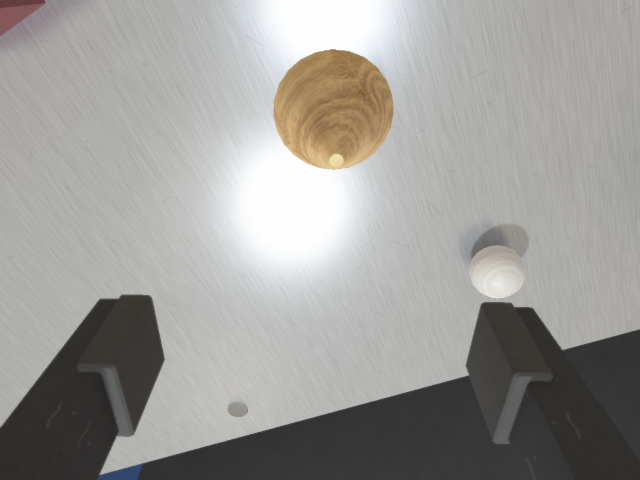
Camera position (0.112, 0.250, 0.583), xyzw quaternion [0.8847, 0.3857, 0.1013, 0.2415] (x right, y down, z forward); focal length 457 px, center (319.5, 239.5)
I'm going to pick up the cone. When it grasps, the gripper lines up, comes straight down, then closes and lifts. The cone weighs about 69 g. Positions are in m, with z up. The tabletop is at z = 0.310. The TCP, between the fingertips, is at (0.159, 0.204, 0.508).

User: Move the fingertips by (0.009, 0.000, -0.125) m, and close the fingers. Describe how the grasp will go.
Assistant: It's held firmly, and lifts cleanly.

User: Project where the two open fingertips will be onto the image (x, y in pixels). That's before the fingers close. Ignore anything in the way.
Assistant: (259, 154) and (406, 158)
